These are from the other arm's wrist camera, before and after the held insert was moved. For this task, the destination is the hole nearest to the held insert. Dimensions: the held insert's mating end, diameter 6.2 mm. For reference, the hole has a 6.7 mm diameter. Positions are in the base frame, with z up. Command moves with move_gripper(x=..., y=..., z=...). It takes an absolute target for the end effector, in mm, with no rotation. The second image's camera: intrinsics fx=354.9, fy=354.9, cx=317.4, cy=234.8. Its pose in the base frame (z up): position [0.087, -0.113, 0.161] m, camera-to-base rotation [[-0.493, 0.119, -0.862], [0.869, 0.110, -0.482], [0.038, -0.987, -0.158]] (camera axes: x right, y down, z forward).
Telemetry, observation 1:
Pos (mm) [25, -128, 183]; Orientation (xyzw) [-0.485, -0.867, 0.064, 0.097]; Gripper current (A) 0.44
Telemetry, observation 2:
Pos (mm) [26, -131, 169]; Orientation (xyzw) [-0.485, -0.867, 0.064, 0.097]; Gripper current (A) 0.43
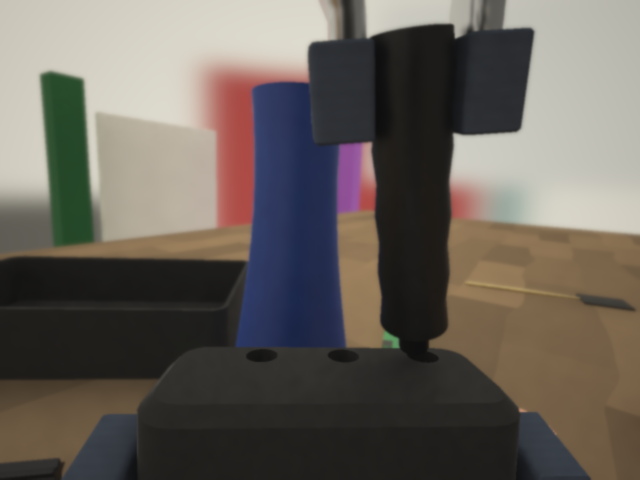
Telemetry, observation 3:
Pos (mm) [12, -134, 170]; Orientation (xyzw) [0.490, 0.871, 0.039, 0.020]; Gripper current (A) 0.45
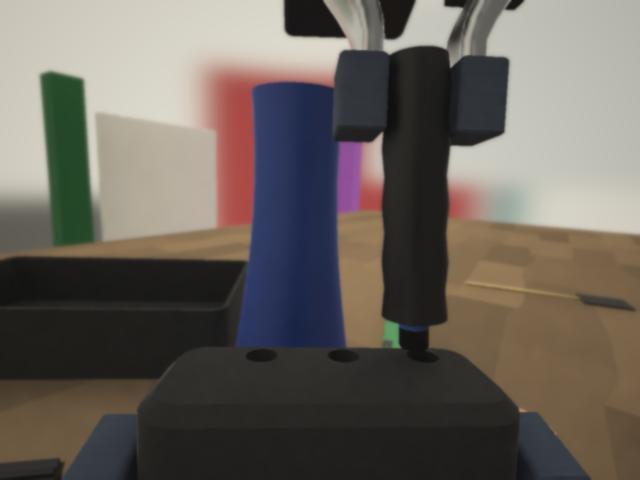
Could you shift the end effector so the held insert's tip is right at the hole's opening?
move_gripper(x=10, y=-132, z=167)
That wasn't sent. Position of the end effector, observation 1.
[25, -128, 183]
